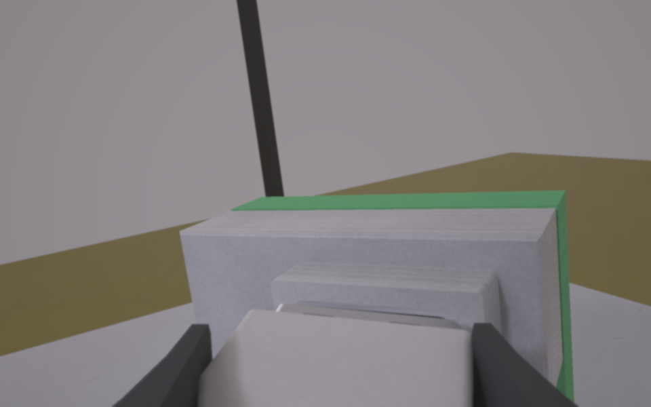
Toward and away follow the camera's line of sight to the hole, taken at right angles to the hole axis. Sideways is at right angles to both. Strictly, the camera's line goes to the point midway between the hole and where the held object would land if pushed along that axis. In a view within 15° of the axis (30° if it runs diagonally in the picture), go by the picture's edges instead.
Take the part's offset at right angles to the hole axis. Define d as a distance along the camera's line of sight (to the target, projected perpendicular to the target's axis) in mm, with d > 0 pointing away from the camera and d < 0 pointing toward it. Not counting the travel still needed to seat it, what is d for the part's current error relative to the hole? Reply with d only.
-6.1
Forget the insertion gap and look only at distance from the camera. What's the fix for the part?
Move it away from the camera.
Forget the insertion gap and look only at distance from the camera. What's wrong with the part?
Too close to the camera.
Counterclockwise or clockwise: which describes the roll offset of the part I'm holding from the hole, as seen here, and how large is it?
Clockwise, 8°.
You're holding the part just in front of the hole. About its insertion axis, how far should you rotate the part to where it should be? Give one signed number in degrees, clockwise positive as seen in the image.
-8°
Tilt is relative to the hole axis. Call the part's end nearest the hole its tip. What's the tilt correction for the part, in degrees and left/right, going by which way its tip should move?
13° right
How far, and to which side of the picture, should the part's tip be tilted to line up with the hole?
13° to the right
